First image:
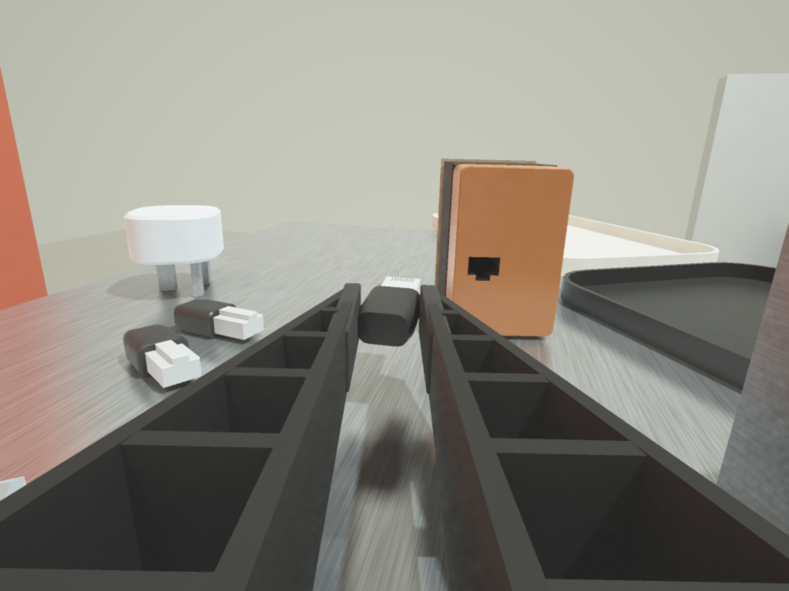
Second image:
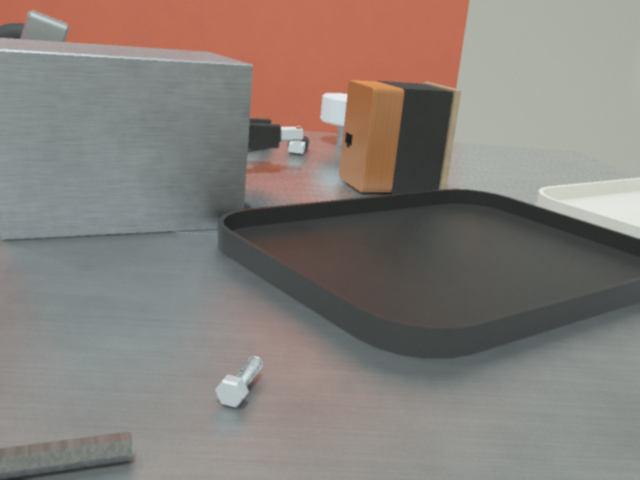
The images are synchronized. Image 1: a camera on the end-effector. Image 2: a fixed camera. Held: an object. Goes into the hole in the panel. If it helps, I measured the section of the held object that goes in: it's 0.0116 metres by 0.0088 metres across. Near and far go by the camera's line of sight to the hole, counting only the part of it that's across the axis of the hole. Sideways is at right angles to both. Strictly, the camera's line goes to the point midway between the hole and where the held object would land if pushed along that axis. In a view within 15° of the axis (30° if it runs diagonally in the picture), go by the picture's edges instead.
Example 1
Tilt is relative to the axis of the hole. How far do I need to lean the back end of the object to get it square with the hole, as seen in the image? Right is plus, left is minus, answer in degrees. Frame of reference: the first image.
11.4°
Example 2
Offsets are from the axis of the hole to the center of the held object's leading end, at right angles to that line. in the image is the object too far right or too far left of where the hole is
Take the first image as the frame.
too far left
